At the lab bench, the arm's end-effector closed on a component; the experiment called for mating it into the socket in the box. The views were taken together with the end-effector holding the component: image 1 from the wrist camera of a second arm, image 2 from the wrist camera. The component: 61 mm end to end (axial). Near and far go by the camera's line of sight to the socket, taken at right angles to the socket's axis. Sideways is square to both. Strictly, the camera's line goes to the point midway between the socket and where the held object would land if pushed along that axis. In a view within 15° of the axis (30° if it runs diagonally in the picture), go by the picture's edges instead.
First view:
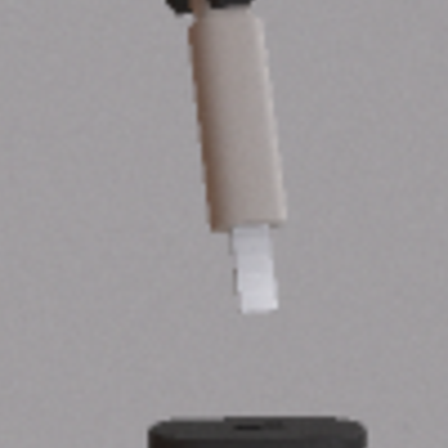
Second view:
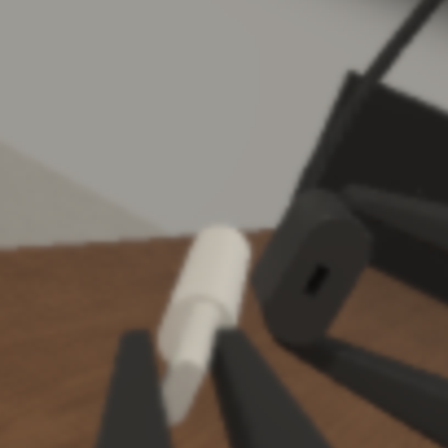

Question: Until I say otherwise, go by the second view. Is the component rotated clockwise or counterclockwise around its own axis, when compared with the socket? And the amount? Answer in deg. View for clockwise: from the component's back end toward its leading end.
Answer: Hard to tell from this view: somewhere between 17° clockwise and 21° counterclockwise. I'd look again from closer, or from another side.
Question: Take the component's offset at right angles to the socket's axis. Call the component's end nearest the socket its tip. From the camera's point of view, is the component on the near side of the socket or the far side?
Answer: The near side.
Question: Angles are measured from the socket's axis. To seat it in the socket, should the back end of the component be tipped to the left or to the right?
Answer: right
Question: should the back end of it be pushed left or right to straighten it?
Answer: right
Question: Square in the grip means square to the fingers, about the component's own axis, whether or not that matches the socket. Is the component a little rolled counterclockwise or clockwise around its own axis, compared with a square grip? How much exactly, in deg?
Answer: Can't tell exactly from this view: probably between 29° clockwise and 9° counterclockwise. A closer look or another angle would help.
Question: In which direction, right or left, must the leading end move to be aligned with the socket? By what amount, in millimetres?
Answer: 11.4 mm right
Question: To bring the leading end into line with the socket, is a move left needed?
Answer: No
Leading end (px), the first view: (257, 311)
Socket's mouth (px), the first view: (258, 426)
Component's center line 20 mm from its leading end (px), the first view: (242, 176)
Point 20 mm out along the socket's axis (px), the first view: (260, 266)
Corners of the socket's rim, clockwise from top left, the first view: (232, 424), (281, 424), (284, 428), (234, 429)
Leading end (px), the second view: (224, 236)
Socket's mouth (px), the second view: (316, 281)
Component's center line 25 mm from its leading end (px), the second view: (210, 286)
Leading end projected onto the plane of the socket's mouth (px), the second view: (217, 216)
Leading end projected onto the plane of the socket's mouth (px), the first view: (256, 395)
